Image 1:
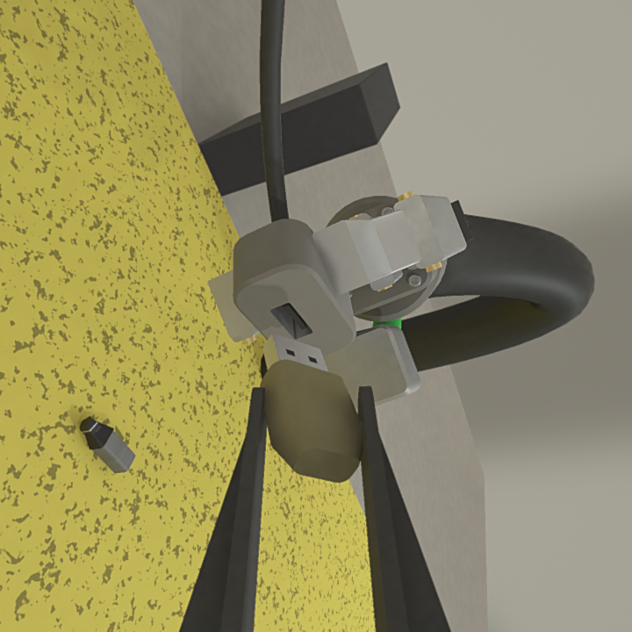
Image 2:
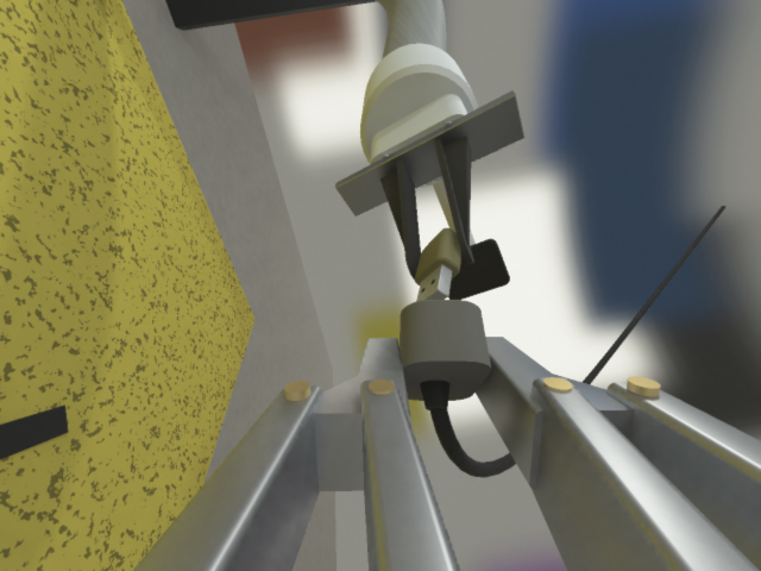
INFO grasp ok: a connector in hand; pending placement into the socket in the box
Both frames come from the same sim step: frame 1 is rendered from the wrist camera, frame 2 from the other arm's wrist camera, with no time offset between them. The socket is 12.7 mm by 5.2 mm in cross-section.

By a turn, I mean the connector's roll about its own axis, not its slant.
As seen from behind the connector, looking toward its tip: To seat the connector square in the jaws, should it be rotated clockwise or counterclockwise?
counterclockwise
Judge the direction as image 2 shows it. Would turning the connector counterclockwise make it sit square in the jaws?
no
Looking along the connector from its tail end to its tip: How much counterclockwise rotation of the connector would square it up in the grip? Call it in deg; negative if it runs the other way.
+30
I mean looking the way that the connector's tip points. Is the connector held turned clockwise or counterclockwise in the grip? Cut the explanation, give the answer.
clockwise
